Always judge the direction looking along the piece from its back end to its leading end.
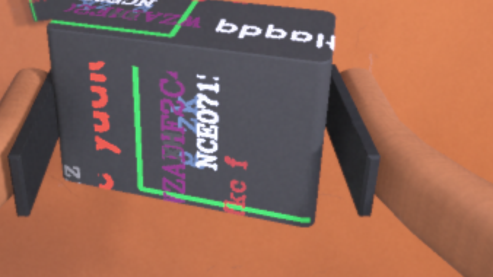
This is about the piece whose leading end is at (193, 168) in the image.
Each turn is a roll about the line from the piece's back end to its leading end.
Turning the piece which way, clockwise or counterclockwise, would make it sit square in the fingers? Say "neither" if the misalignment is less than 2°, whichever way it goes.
counterclockwise
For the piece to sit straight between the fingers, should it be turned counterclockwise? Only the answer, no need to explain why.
yes
